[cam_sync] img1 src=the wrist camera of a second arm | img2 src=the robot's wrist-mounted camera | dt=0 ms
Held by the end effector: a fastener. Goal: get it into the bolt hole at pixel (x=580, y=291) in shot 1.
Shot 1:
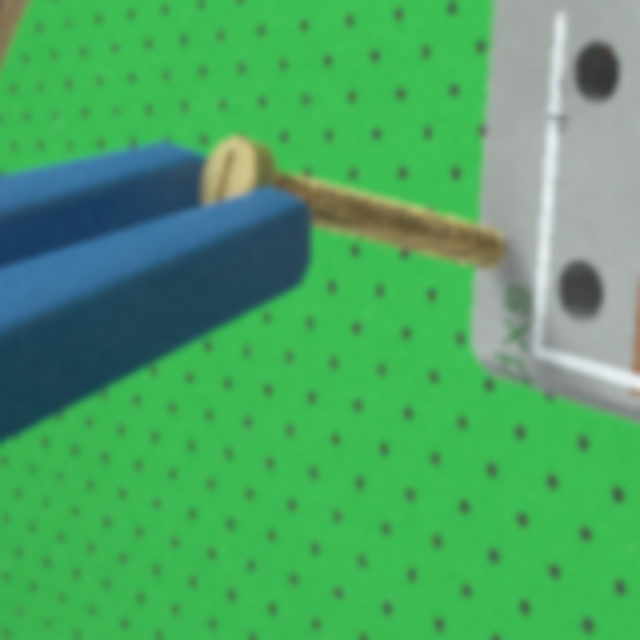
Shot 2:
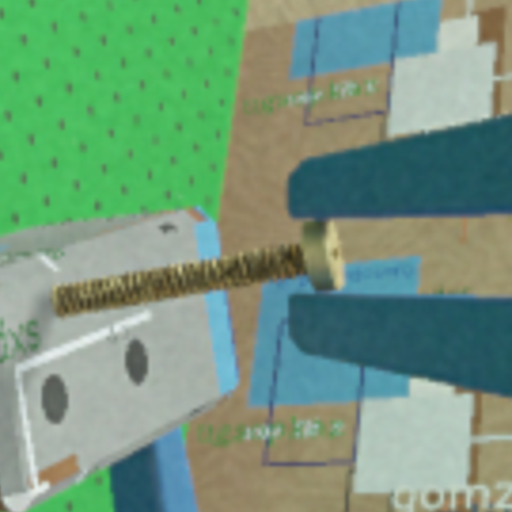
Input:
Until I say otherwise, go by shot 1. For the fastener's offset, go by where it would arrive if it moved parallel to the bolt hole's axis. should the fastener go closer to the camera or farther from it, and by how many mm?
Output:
closer to the camera, 7.3 mm
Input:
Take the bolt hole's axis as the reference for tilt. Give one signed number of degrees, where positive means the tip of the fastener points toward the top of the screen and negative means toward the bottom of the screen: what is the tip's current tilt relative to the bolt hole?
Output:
-13.8
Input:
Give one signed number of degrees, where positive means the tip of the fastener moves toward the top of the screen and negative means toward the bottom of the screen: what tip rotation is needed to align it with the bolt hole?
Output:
13.8
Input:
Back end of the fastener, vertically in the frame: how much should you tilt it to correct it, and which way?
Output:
13.8°, down
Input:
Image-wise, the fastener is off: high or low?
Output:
High
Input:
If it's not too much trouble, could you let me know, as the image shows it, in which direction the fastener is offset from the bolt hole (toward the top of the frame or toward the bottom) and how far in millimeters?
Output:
Toward the top of the frame, 3.3 mm
